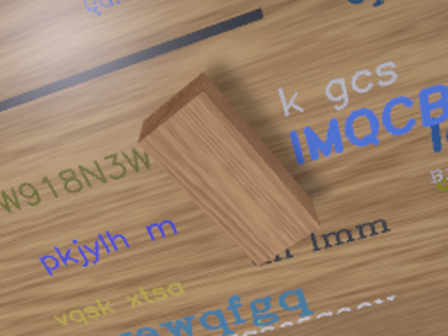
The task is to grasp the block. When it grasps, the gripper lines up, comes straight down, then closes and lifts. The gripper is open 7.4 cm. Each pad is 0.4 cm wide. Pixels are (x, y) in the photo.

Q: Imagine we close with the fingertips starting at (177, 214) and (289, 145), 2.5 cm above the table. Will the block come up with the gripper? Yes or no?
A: Yes
